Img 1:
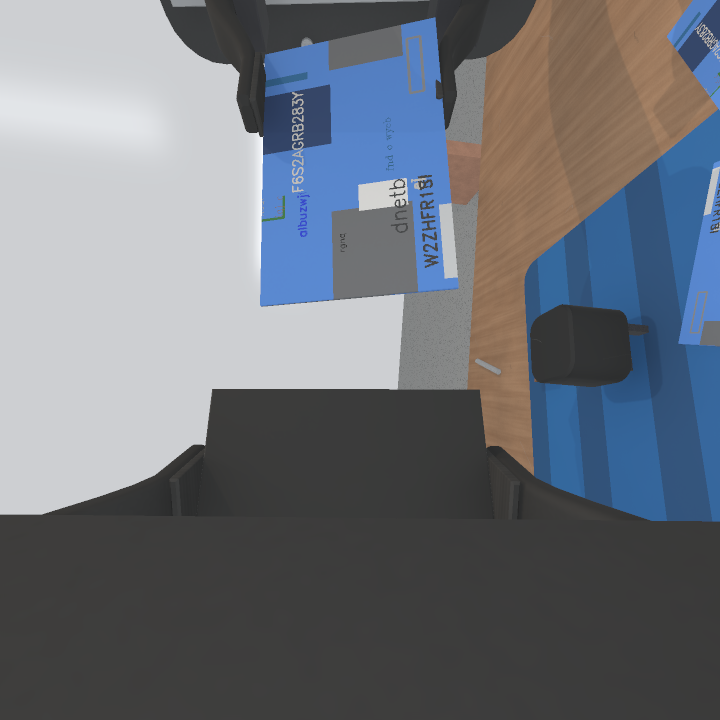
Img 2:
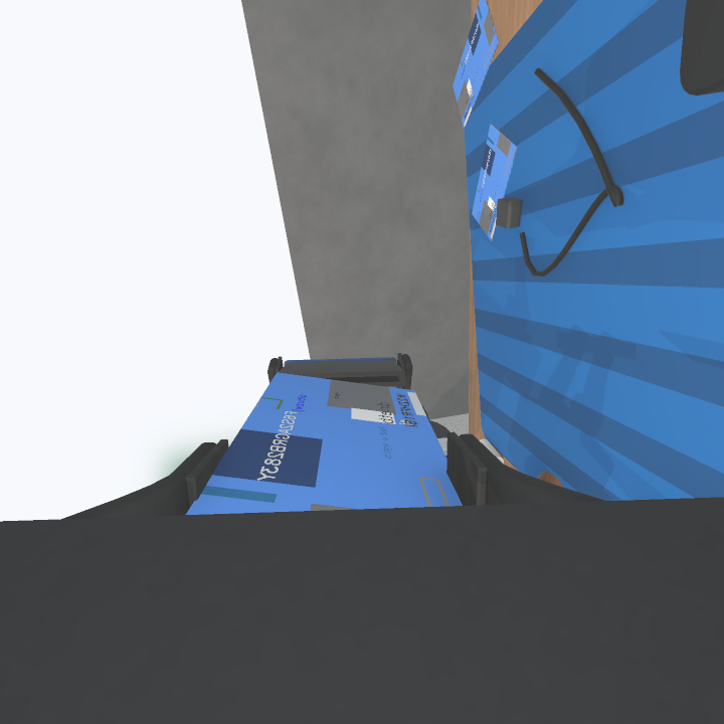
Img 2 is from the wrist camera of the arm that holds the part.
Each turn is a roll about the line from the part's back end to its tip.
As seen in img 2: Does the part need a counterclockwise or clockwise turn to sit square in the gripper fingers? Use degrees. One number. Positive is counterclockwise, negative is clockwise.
9

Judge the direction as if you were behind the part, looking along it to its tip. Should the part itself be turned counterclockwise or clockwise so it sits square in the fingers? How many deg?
counterclockwise, 9°
